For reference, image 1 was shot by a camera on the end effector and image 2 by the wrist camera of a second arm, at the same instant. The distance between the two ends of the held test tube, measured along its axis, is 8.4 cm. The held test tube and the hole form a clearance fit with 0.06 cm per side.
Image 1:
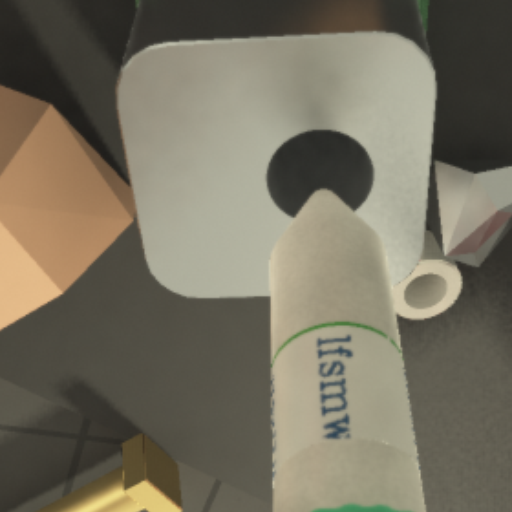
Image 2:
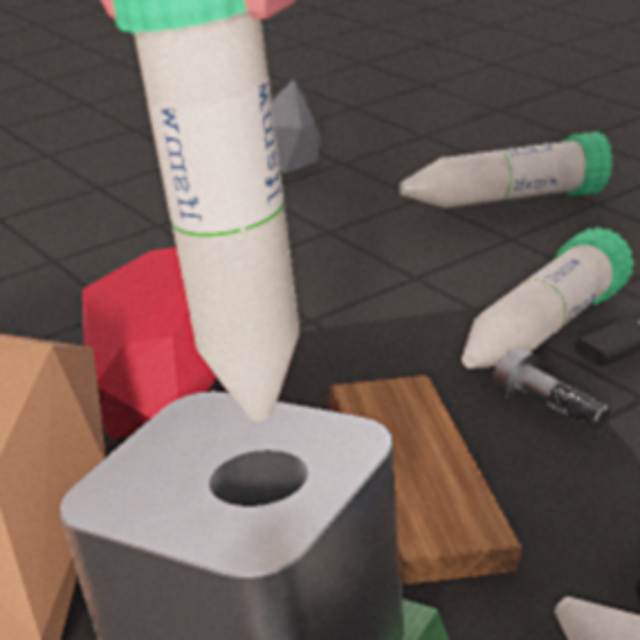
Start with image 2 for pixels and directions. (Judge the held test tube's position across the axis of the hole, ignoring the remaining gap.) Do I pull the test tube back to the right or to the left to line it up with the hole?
left
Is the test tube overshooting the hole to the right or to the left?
right
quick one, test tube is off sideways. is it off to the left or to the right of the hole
to the right
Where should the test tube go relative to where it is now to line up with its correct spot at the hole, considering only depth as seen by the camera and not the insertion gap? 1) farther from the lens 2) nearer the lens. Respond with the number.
2
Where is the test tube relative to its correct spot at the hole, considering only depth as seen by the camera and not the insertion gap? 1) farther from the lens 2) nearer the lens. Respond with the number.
1
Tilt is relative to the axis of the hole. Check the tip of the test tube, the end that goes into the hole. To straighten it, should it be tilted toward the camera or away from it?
Toward the camera
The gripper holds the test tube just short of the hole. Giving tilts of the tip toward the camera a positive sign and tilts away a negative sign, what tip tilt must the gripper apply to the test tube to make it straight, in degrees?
+3°
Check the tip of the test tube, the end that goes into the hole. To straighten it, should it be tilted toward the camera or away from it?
Toward the camera
